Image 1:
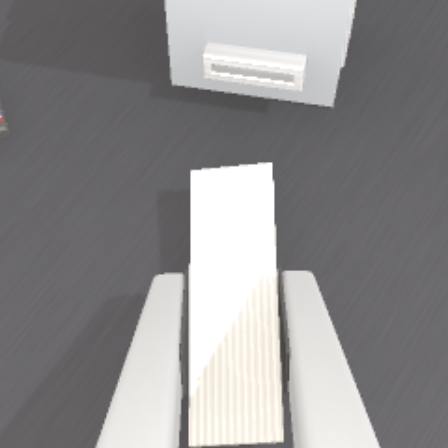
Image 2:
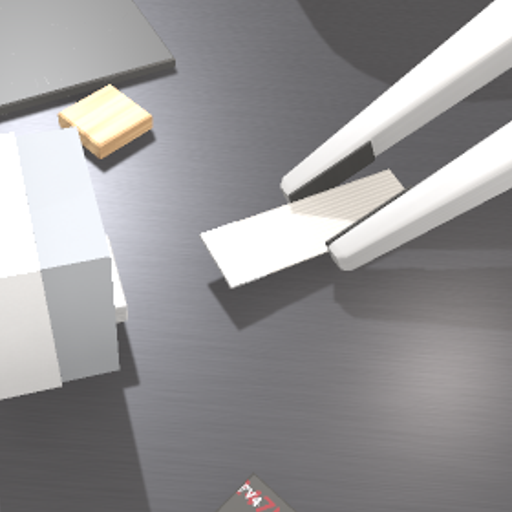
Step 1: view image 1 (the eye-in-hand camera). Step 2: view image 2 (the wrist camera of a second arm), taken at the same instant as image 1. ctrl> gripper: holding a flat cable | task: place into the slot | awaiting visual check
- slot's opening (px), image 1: x=252, y=74
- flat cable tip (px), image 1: x=231, y=168
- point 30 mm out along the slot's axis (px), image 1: x=222, y=185
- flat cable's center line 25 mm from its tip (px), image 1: x=233, y=277
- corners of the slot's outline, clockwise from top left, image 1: x=211, y=64, x=293, y=75, x=292, y=83, x=211, y=72
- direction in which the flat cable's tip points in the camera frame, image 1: [0.00, -0.93, 0.37]
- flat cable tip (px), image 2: x=215, y=261
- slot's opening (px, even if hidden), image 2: x=118, y=276
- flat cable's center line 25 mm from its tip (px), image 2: x=302, y=229
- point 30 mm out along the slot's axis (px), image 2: x=241, y=252
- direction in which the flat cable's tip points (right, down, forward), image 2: [-0.89, 0.31, -0.34]
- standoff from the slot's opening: 23.8 mm
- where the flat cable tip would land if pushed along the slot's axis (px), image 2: x=118, y=280
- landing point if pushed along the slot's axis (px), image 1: x=253, y=82
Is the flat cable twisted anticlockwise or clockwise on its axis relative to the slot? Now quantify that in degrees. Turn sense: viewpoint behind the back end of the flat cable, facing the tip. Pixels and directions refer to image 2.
anticlockwise, 7 degrees
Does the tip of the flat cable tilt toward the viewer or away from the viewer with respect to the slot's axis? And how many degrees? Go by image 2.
toward, 10 degrees
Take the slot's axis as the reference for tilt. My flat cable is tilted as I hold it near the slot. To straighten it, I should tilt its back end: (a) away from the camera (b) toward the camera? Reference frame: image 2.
b
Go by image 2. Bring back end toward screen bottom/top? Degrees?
Toward screen bottom, 8°
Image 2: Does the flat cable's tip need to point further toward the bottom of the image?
No
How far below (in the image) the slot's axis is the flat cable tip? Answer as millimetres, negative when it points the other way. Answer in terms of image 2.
+0.8
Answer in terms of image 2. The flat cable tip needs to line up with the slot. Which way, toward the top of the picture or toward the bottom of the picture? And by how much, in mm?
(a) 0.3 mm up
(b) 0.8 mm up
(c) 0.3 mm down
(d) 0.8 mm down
b
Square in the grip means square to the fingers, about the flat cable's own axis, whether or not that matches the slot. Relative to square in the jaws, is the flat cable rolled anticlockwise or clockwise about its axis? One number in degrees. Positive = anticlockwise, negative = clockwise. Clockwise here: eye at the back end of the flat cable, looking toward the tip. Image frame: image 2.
+6
